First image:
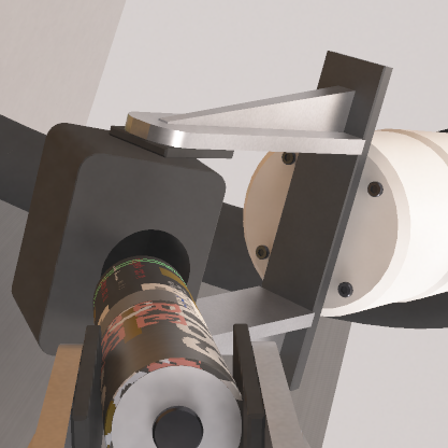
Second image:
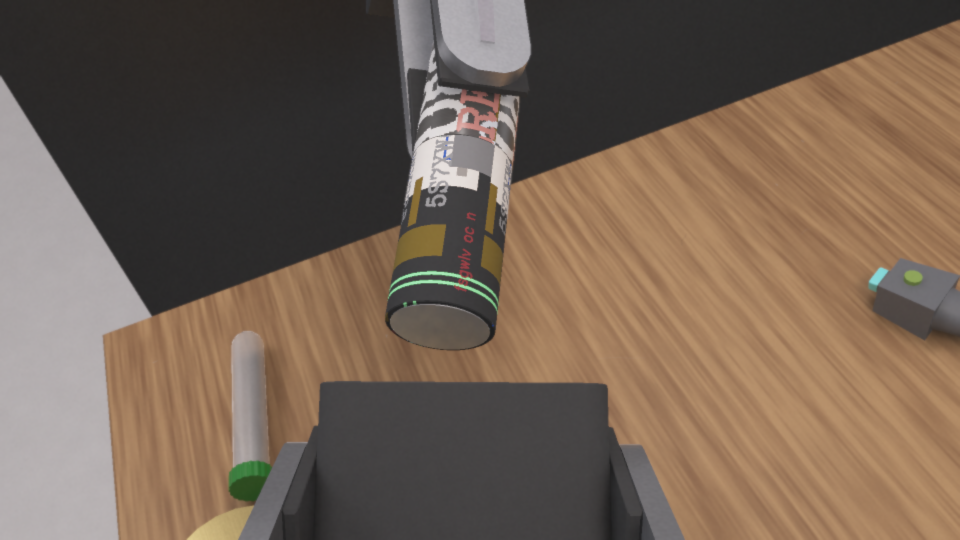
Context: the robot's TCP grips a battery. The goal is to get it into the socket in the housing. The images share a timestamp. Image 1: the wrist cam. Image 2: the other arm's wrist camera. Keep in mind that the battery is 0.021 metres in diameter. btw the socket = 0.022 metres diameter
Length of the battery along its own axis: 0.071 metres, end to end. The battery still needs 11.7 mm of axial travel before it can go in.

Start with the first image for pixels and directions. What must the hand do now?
Tilt the battery's tail end 15° to the right and 10° toward the bottom of the picture, pivoting on its tip. Move the battery 5.4 mm to the right and 1.0 mm toward the top of the picture. Then guide it straight in.
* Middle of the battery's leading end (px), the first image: [140, 302]
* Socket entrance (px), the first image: [146, 274]
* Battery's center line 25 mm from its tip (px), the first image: [150, 336]
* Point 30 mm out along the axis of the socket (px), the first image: [196, 330]
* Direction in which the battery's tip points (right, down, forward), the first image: [-0.11, -0.11, 0.99]
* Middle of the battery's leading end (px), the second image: [439, 328]
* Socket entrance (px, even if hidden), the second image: [451, 388]
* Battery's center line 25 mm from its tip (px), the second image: [455, 217]
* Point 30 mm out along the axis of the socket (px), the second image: [453, 227]
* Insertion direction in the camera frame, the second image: [-0.01, 0.98, -0.21]
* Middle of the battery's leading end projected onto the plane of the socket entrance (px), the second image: [438, 390]
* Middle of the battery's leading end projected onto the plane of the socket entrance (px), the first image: [123, 282]
